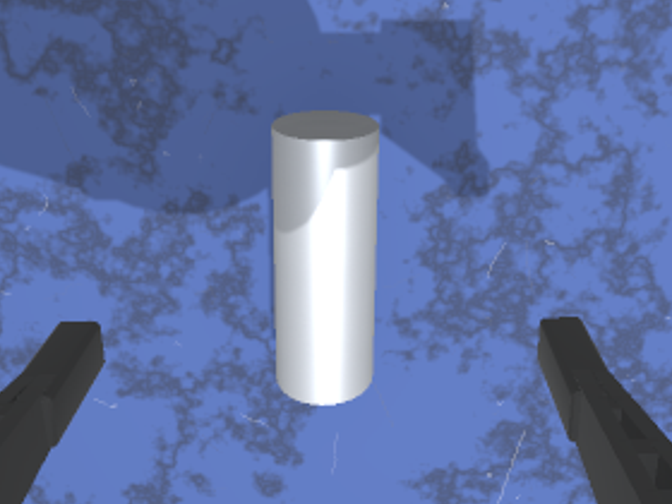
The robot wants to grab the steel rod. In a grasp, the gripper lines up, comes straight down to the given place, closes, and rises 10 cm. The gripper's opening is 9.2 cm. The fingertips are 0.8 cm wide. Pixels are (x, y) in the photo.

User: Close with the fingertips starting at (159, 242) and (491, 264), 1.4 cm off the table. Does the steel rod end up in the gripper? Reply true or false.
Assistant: true
